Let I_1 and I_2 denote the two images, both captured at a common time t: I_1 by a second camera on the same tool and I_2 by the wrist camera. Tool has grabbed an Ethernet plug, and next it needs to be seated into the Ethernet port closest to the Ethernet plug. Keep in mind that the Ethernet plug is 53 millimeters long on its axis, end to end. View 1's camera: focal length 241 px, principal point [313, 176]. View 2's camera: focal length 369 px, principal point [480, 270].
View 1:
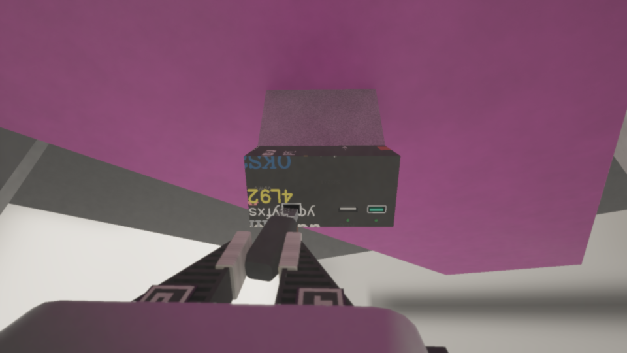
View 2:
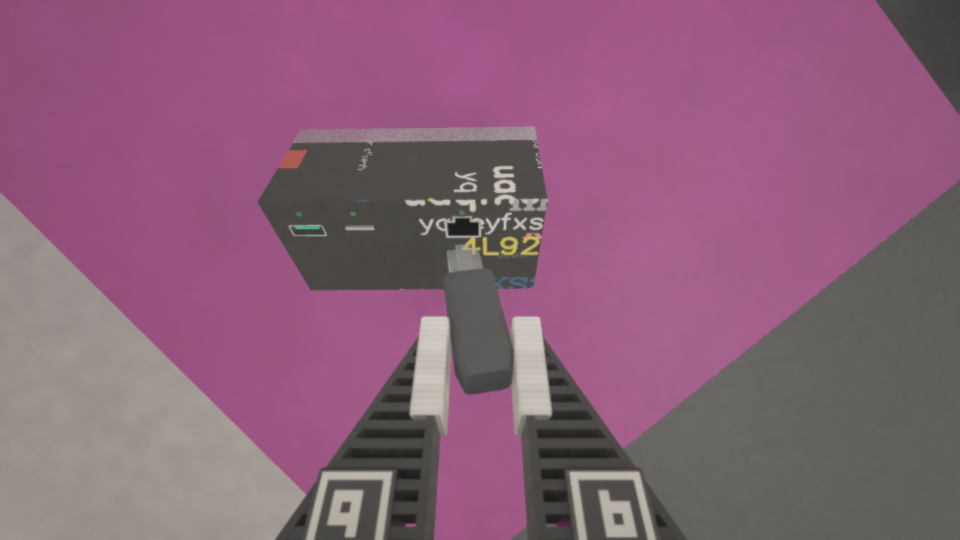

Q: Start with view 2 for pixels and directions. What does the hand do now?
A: Tilt the Ethernet plug's back end 9° left and 7° away from the camera, pivoting on its tip. Shift the Ethernet plug 3 mm towards the camera. Then slide it straight in.
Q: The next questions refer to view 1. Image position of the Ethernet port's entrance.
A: [291, 209]
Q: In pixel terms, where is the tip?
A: [289, 212]
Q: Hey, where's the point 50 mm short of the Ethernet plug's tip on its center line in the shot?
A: [261, 266]
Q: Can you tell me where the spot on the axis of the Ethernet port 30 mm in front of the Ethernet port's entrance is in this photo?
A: [286, 230]
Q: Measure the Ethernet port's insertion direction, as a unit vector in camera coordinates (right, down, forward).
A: [0.02, -0.30, 0.96]
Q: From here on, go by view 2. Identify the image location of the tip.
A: [462, 255]
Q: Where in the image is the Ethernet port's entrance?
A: [463, 229]
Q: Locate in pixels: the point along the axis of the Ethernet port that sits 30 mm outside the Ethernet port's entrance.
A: [460, 290]
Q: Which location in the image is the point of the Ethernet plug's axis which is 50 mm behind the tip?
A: [485, 371]
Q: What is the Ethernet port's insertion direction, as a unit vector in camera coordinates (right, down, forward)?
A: [0.00, -0.76, 0.64]
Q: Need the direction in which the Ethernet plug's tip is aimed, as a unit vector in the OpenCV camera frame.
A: [-0.16, -0.68, 0.72]
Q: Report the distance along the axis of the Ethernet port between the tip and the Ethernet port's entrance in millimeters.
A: 11 mm
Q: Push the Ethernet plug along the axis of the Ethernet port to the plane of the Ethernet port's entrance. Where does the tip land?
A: [463, 234]
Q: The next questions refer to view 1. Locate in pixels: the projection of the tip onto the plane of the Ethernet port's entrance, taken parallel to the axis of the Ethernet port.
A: [291, 205]
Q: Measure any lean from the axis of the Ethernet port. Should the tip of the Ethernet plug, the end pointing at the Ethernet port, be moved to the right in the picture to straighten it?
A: No
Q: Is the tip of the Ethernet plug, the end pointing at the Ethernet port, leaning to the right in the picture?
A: Yes
